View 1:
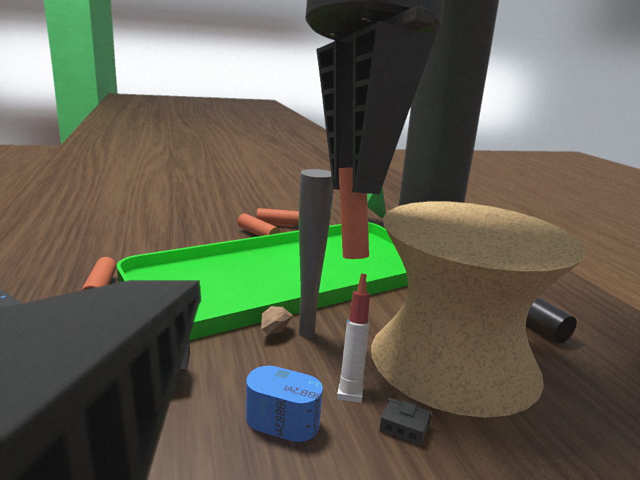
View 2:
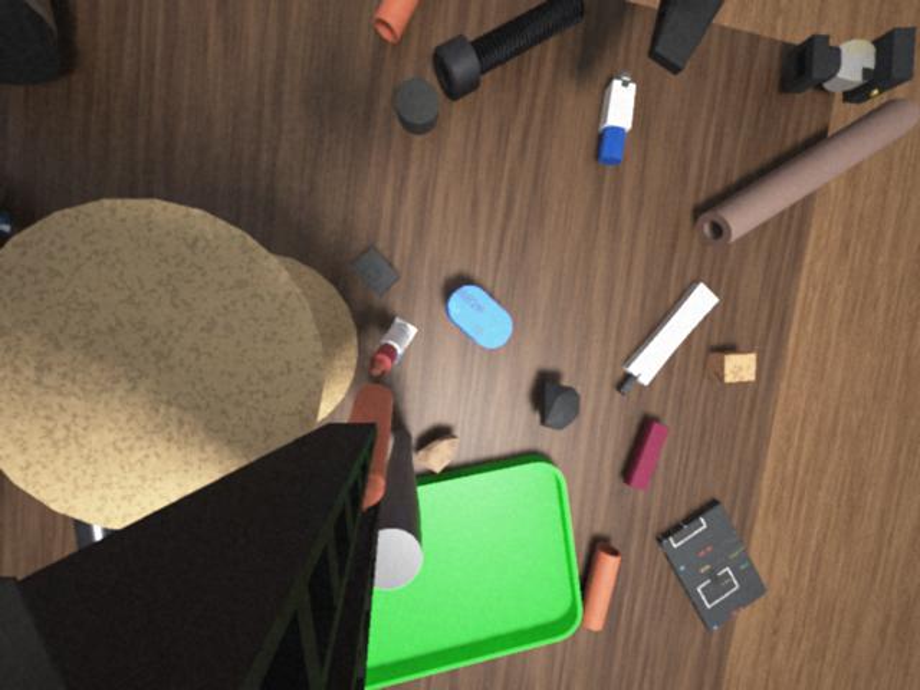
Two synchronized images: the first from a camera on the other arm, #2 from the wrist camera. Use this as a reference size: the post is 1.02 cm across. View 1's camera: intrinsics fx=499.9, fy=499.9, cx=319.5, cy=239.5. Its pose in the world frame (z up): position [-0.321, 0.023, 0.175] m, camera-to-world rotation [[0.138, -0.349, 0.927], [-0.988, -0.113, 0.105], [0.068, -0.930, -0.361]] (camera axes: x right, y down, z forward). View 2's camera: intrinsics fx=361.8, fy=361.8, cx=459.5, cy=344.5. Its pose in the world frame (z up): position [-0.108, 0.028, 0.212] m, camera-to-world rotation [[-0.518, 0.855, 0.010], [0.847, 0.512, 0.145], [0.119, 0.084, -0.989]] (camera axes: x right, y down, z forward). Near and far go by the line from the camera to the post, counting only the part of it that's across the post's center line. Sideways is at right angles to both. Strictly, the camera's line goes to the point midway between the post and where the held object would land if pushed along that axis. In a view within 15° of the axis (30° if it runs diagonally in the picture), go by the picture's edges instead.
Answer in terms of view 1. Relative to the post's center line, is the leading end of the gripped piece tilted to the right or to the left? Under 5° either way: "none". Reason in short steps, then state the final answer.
Leading end at (355, 256)
30 mm back along its center line: (353, 201)
If it were straight, that would be at (361, 201)
The difference has a component of 8.2 px to the left
At about 1.88 px/mm, that's 8.2 / 1.88 = 4.4 mm
Its rear end leans asin(4.4 / 30) = 8° that way, so its leading end points to the right
Final answer: right
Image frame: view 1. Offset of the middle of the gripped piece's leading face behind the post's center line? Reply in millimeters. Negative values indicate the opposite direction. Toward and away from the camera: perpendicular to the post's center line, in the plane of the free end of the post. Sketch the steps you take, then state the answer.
View 1: leading end at (355, 256), post at (363, 274)
View 2: leading end at (374, 400), post at (375, 372)
Let g be the gap along the axis, d the offset away from view 1's camera, and s the offset to the right in view 1
s ≈ -5.1 mm
In view 1 it looks 8.7 mm out along the axis: 0.98 g + 0.2 d = 8.7
In view 2 it looks 9.3 mm out along the axis: 0.41 g + 0.91 d + 0.05 s = 9.3
Solving: g = 7.4 mm, d = 7.2 mm
Final answer: +7.2
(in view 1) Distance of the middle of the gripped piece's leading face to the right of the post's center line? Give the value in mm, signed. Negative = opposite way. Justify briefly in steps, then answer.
Leading end at (355, 256), post at (363, 274)
Gap along the axis ≈ 7.5 mm
Pushed straight on, it lands at (354, 270)
Its miss has a component of 9.5 px to the left
Scale that way ≈ 1.87 px/mm
Offset = 9.5 / 1.87 = 5.1 mm
Final answer: -5.1
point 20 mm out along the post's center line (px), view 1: (367, 236)
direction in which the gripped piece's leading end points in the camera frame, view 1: [0.05, 0.99, 0.13]
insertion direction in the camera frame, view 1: [-0.10, 0.99, 0.14]
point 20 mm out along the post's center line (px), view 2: (362, 392)
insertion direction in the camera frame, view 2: [0.00, -0.28, 0.96]
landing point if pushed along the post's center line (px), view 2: (378, 392)
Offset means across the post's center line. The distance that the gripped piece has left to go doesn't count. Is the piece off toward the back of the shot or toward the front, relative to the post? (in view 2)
Toward the back
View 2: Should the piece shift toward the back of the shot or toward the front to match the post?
Toward the front
